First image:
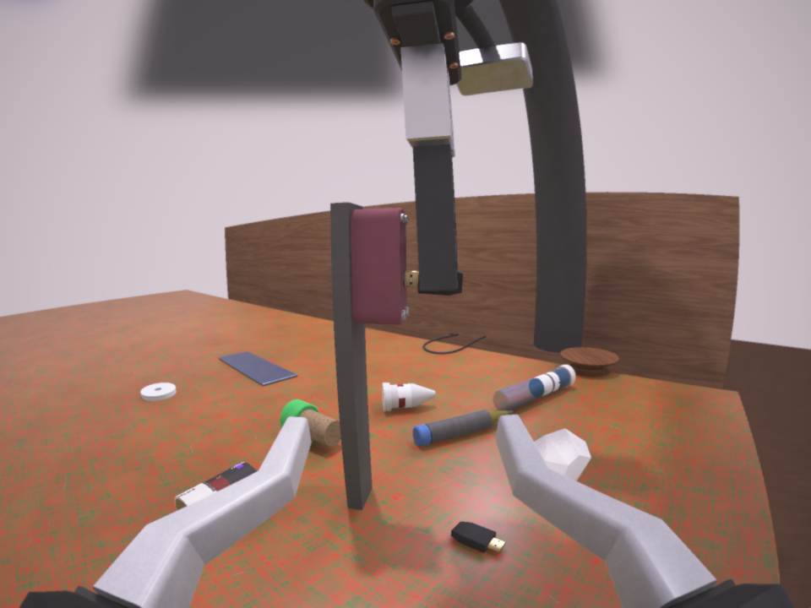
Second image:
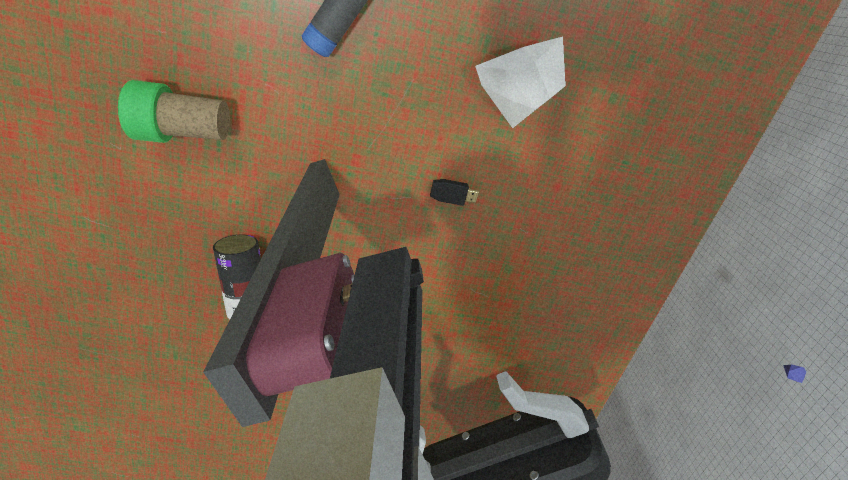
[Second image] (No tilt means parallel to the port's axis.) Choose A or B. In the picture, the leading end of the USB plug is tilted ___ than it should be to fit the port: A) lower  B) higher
A

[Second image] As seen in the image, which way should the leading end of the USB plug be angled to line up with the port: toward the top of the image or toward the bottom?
top

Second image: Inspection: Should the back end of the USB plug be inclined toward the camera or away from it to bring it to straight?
The back end should be inclined 2° toward the camera.
